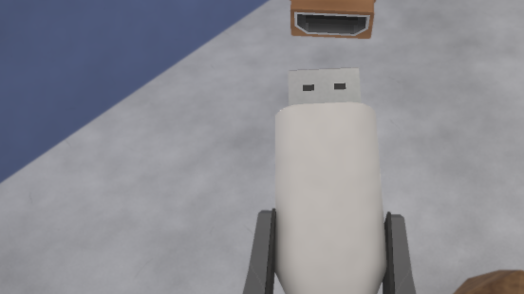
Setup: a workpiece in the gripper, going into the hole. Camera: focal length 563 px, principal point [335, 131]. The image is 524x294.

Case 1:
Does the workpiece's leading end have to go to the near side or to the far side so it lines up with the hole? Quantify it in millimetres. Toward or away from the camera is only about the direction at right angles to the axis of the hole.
1 mm to the near side
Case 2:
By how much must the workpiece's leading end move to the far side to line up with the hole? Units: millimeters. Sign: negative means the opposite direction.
-1
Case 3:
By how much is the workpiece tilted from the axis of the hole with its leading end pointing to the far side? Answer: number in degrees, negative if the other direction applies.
-10.0
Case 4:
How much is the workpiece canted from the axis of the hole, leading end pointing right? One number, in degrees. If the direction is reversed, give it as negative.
-3.3
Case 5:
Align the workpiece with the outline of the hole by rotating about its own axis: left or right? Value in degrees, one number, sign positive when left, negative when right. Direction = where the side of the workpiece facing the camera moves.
-3.8
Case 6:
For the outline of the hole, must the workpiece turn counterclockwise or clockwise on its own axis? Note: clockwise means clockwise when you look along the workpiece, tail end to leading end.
Clockwise
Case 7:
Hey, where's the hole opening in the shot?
[331, 24]
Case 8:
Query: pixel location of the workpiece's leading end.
[323, 73]
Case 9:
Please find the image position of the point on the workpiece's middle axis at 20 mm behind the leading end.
[327, 166]
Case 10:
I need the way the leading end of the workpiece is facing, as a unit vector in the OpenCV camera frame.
[-0.04, -0.91, 0.40]
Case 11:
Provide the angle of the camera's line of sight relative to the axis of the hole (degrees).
45.3
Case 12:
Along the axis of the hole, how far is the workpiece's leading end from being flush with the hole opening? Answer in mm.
13 mm
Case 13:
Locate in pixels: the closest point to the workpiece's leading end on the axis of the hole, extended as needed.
[330, 71]
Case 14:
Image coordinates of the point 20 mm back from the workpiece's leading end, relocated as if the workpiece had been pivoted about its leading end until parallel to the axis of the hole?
[321, 158]
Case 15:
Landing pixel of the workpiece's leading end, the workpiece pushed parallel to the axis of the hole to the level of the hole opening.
[325, 26]
